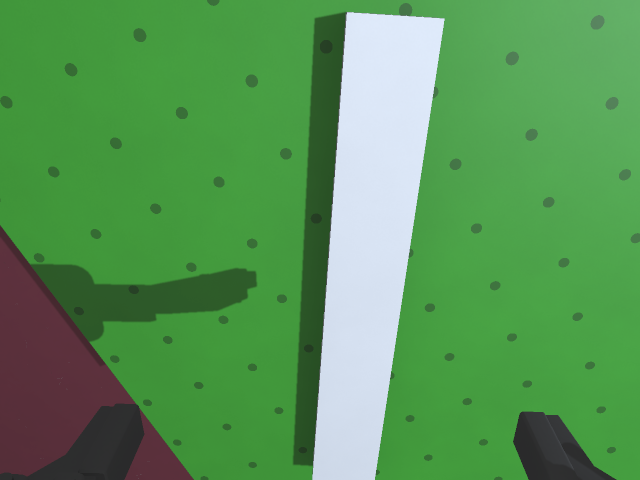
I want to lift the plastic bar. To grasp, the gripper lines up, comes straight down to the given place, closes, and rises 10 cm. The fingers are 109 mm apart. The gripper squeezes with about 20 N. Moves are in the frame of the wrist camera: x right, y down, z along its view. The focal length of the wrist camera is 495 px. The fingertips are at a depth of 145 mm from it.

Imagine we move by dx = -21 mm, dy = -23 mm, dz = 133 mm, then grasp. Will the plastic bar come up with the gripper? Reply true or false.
false

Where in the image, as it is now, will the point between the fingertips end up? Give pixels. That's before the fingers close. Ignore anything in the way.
(287, 293)

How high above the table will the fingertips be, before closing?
5 mm

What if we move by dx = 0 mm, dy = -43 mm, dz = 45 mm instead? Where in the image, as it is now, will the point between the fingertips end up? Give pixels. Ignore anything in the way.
(325, 266)

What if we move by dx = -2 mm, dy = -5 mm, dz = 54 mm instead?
(319, 361)

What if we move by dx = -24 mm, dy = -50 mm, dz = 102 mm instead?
(275, 247)

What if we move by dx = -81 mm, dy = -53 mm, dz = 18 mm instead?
(80, 242)

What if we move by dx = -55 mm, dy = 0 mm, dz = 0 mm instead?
(137, 423)
